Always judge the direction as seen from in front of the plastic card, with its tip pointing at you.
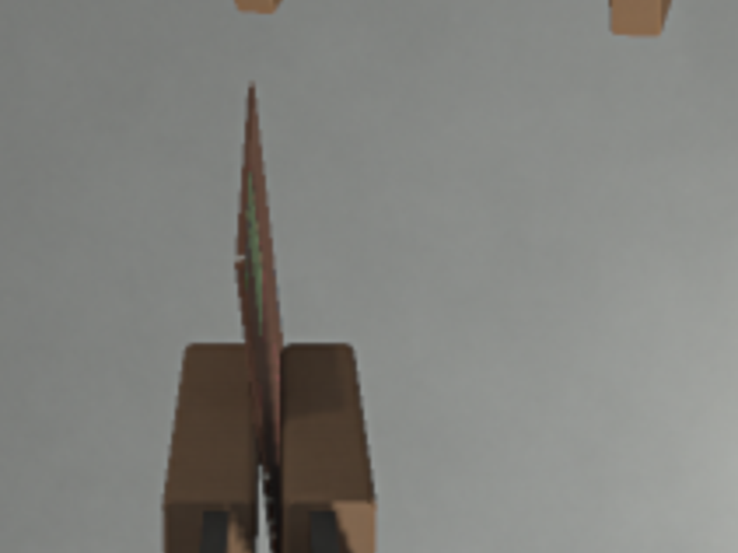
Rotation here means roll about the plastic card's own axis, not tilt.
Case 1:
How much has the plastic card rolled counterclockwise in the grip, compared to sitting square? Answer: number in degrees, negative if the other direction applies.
-6.1
